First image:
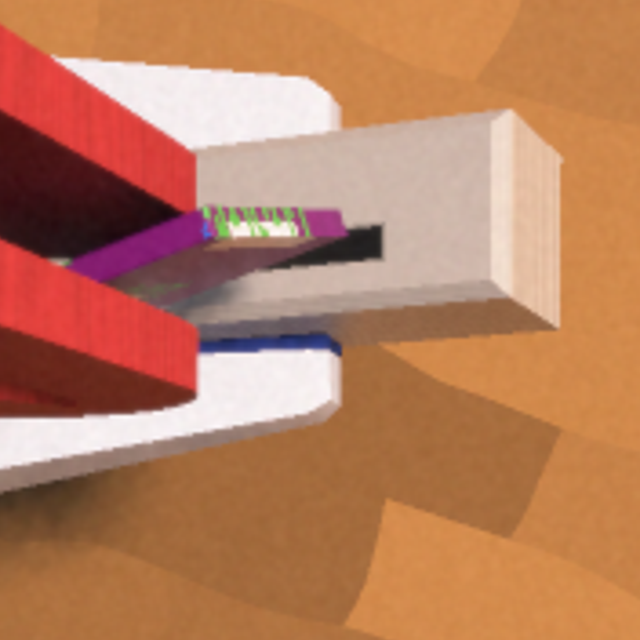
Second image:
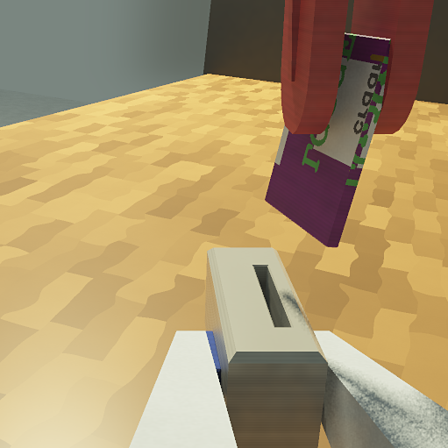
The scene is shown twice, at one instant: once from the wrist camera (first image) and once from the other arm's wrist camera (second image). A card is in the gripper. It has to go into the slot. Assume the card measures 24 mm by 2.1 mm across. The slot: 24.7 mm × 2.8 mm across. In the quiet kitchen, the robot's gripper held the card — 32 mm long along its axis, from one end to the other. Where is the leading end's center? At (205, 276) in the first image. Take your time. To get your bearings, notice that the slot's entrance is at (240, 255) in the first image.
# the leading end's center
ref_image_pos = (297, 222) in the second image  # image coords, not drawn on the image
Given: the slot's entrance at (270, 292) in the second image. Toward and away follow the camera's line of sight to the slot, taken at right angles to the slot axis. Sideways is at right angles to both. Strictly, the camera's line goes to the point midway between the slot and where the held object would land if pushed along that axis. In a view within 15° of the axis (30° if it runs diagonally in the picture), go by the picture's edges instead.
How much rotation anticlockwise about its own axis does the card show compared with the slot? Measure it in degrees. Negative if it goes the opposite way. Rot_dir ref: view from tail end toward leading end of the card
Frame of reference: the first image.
+15
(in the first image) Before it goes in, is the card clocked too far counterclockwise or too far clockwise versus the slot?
counterclockwise
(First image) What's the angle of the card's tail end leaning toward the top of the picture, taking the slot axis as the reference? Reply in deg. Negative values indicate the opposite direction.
-9
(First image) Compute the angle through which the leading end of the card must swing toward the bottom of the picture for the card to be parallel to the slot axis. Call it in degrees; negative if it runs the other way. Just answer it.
+9
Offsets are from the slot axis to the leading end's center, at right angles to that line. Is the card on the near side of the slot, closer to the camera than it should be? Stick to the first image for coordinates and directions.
Yes
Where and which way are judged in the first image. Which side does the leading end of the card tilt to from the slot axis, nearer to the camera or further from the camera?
Further
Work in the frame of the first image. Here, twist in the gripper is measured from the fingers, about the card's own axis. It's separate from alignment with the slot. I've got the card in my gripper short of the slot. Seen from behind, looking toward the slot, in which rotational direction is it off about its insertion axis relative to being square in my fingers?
Counter-clockwise
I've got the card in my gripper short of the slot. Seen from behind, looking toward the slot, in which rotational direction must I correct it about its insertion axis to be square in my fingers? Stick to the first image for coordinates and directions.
Clockwise
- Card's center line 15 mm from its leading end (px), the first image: (138, 280)
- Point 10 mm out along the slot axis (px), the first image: (195, 233)
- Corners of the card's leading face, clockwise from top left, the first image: (69, 315), (340, 209), (348, 235), (78, 340)
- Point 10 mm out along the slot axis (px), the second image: (274, 241)
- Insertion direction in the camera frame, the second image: [0.00, 0.92, 0.39]
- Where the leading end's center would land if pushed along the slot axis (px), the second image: (291, 288)
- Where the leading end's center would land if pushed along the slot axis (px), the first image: (262, 303)
